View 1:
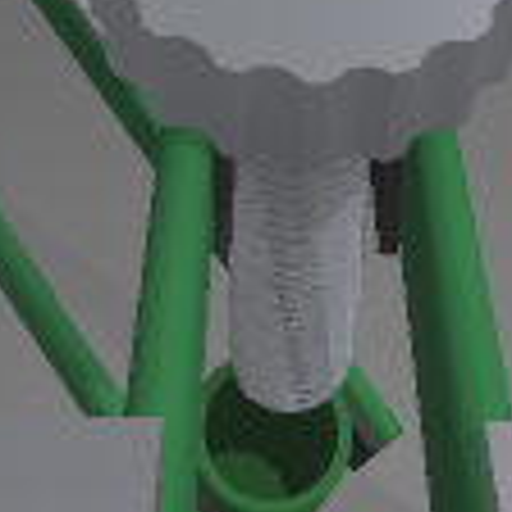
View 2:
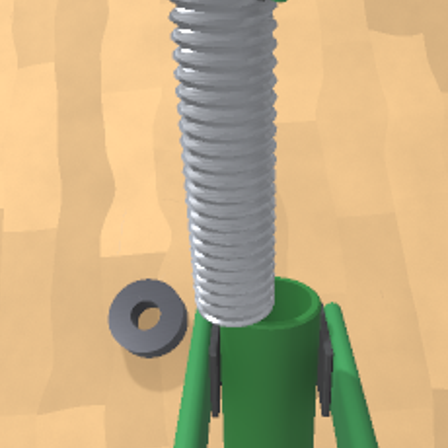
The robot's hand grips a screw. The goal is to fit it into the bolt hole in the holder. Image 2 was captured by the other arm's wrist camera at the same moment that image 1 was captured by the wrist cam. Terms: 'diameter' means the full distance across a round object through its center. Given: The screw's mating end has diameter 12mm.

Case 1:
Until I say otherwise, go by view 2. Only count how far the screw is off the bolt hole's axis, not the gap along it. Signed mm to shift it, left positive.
-5.3 mm
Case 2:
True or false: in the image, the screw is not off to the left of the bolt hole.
False
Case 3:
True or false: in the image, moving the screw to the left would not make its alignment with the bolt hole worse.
False
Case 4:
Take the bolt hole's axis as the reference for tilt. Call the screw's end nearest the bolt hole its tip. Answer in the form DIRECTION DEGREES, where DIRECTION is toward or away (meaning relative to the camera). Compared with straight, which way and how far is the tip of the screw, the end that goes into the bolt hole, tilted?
away 10
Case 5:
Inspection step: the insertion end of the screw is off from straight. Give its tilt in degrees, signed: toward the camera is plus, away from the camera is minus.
-10°
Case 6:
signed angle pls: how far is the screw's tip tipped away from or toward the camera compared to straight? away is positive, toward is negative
+10°
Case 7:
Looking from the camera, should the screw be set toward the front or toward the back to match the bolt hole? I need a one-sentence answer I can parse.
It should be set toward the back.
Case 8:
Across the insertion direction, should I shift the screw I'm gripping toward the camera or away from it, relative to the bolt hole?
I should shift it away from the camera.
